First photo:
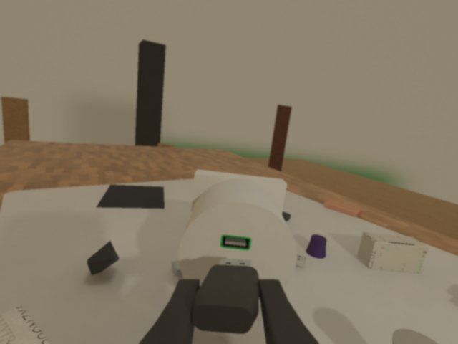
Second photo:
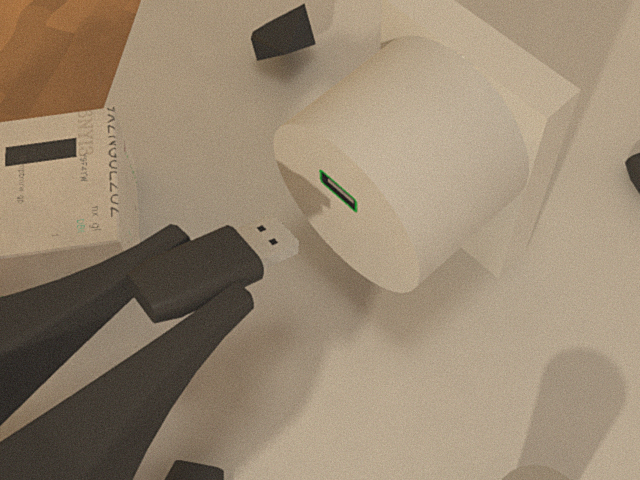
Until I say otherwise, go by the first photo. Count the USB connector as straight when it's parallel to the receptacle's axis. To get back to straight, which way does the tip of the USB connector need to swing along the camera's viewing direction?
Toward the camera
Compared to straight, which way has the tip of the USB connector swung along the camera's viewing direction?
Away from the camera
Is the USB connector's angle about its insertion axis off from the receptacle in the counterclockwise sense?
Yes.
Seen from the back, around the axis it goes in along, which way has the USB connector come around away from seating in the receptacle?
Counterclockwise
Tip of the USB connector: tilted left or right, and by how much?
Right by 6°
